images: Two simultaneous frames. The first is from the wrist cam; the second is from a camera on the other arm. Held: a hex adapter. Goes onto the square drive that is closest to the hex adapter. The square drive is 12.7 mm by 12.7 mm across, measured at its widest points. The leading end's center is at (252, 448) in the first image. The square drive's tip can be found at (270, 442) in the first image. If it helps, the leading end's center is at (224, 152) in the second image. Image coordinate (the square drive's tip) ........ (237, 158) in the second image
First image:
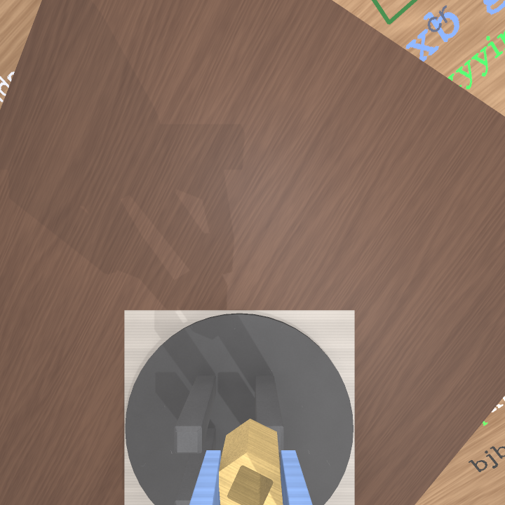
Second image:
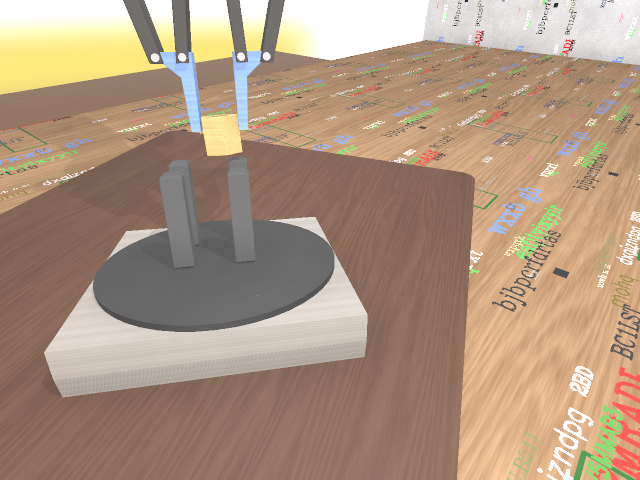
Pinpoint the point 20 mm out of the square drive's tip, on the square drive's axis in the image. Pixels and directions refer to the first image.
(273, 475)
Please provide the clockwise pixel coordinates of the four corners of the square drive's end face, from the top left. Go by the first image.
(258, 430), (281, 430), (281, 453), (258, 453)
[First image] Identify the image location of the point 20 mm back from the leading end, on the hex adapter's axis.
(250, 481)
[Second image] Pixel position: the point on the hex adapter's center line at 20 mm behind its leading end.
(219, 121)
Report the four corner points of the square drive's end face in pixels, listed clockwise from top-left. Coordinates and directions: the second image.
(229, 157), (245, 156), (245, 159), (229, 160)
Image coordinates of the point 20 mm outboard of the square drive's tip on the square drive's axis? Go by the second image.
(234, 127)
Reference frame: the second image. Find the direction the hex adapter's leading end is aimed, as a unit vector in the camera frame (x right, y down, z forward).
[0.07, 0.93, 0.37]
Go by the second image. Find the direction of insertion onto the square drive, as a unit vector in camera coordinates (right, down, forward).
[0.02, 0.92, 0.40]
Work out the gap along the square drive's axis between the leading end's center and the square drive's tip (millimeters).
4.2 mm
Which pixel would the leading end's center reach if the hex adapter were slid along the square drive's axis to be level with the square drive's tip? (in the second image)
(225, 159)
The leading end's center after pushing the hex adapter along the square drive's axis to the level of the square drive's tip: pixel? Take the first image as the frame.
(252, 442)
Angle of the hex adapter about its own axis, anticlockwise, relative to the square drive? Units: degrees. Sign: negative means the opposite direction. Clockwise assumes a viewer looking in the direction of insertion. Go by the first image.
-25
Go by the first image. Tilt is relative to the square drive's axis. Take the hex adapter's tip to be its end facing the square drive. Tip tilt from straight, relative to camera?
2° away from the camera.
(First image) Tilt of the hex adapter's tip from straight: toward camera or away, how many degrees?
Away, 2°
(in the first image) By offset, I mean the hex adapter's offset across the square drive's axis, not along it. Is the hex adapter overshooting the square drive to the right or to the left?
left
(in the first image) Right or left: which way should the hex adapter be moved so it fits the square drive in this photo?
right
